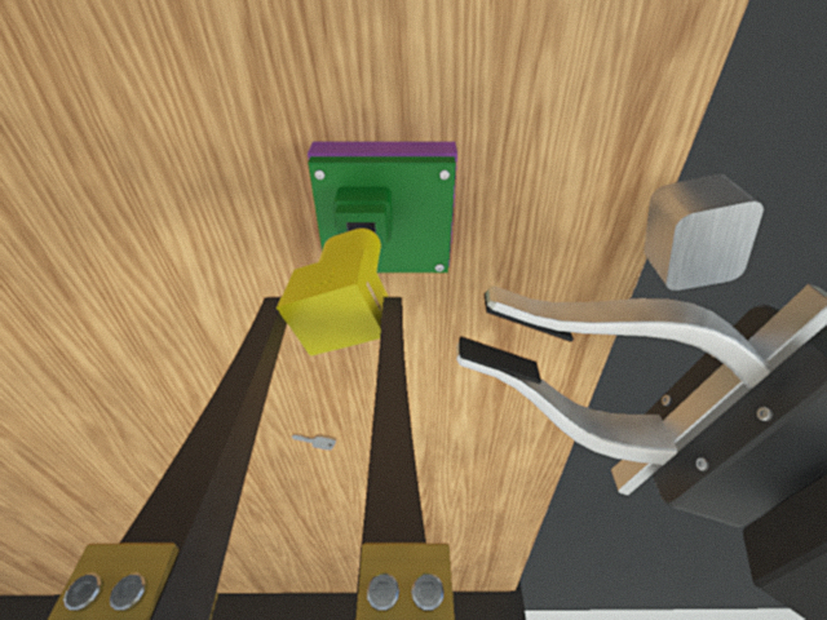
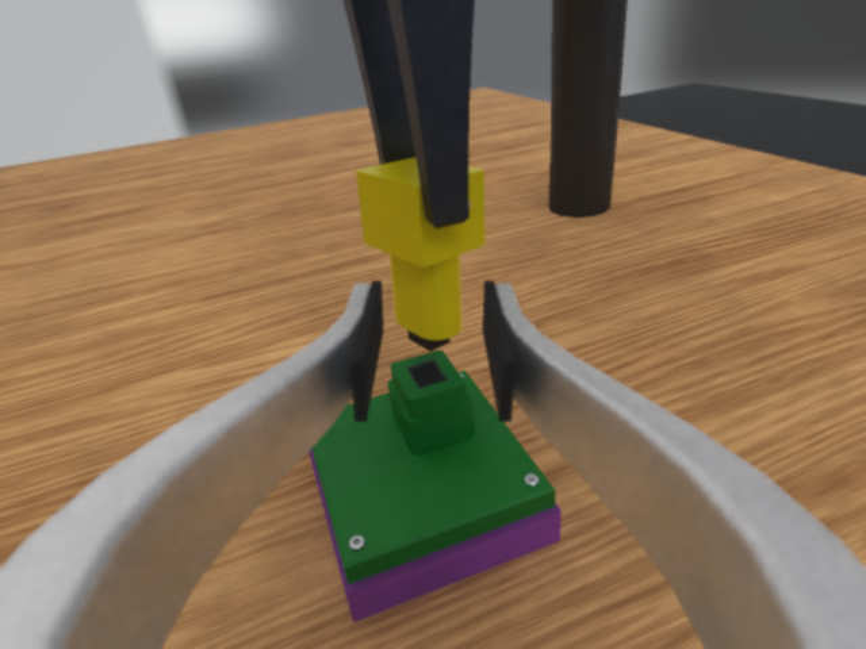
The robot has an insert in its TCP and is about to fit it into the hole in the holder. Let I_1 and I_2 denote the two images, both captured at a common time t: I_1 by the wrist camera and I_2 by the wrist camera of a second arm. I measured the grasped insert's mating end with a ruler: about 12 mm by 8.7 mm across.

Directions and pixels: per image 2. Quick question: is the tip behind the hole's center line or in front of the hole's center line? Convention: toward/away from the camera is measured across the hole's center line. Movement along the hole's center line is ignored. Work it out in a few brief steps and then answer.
Image 2: tip at (429, 341), hole at (426, 373)
Image 1: tip at (354, 239), hole at (361, 231)
Let g be the gap along the axis, d the offset away from image 2's camera, and s the offset to the right in image 2
s ≈ 2.2 mm
In image 2 it looks 10.8 mm out along the axis: 0.81 g + 0.58 d = 10.8
In image 1 it looks -2.6 mm across the axis (right is positive): -1.0 d + 0.07 s = -2.6
Solving: g = 11.4 mm, d = 2.8 mm
Answer: Behind
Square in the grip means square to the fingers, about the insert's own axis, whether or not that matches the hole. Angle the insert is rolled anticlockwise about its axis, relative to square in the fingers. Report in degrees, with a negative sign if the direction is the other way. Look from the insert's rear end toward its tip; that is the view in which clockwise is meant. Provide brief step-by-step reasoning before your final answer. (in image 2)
Across its tip, its midline runs from (419, 345) to (438, 337)
Square in the fingers, that would run from (417, 343) to (440, 338)
So it's rolled about 20° anticlockwise
Answer: +20
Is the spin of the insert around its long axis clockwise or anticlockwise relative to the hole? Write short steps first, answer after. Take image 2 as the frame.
Across its tip, its midline runs from (419, 345) to (438, 337)
Matched to the hole, that would run from (417, 343) to (440, 338)
So it's rolled about 20° anticlockwise
Answer: Anticlockwise
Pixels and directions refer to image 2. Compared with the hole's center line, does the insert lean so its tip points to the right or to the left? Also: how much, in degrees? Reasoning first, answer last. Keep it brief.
Tip at (429, 341)
50 mm back along its center line: (420, 196)
If it were straight, that would be at (412, 199)
The difference has a component of 7.9 px to the right
At about 3.35 px/mm, that's 7.9 / 3.35 = 2.4 mm
Its rear end leans asin(2.4 / 50) = 3° that way, so its tip points to the left
Answer: Left, 3°
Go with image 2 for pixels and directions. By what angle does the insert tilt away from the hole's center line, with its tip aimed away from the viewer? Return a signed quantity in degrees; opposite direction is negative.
-3
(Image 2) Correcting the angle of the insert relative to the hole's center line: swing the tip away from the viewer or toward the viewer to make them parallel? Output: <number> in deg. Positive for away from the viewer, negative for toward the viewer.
+3
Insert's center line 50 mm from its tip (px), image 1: (335, 308)
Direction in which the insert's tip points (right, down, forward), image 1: [0.03, -0.60, 0.80]
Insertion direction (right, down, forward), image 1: [0.00, -0.65, 0.76]
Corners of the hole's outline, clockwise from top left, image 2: (408, 367), (433, 360), (445, 379), (419, 387)
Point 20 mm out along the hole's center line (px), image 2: (420, 324)
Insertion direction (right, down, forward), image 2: [0.09, 0.86, 0.51]
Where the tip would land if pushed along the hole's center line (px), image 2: (432, 368)
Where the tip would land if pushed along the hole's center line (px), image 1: (356, 226)
